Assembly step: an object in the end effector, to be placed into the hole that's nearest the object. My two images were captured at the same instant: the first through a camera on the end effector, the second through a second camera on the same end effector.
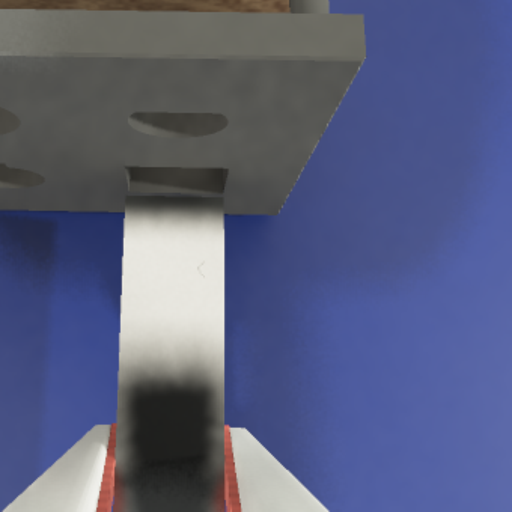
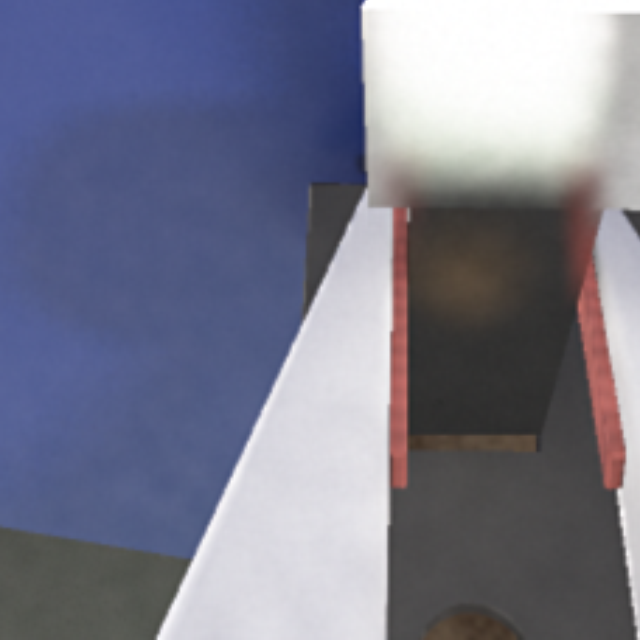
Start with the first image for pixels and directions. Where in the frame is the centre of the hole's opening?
(176, 180)
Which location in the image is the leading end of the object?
(174, 207)
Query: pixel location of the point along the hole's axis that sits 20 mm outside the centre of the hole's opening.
(174, 291)
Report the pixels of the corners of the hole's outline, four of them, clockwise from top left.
(124, 166), (229, 168), (222, 193), (129, 192)
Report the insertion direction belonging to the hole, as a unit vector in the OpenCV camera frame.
[0.02, -0.94, 0.35]
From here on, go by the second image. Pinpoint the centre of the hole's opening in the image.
(467, 376)
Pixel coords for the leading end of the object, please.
(471, 364)
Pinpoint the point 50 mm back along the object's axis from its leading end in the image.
(494, 187)
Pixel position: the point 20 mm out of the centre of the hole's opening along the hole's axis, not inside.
(474, 319)
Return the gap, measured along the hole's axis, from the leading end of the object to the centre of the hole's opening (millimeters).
5.0 mm
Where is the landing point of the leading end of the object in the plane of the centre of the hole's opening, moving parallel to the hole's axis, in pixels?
(469, 378)
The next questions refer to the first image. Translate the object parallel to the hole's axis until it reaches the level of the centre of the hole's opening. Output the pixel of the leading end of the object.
(174, 180)
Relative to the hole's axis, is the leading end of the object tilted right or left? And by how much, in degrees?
0°
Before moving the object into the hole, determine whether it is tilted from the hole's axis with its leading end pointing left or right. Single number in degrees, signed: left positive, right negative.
0
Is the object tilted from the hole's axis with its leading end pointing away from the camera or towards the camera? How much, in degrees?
0°
